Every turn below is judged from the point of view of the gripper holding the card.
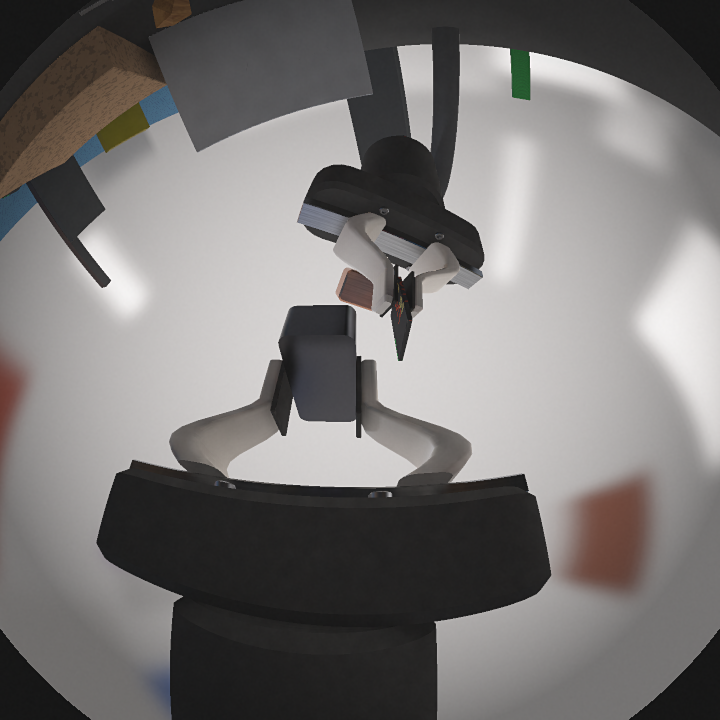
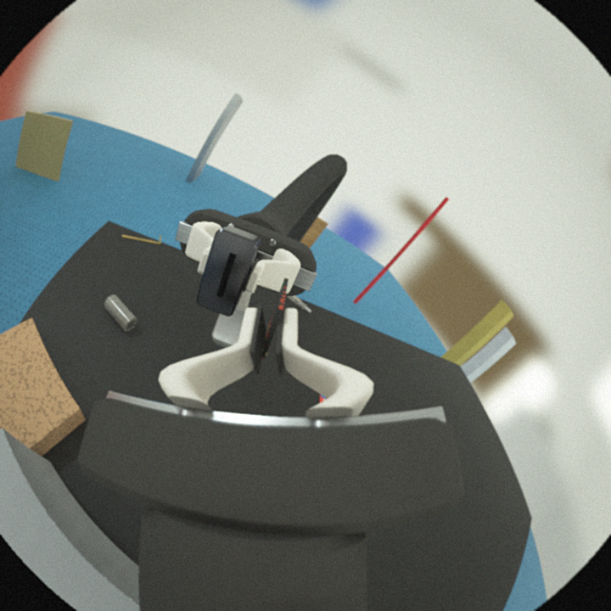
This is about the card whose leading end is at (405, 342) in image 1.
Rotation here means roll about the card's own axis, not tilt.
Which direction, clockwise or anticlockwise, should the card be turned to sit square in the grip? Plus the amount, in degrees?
20° anticlockwise
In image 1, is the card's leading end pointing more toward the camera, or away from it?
toward
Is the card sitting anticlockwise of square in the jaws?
no
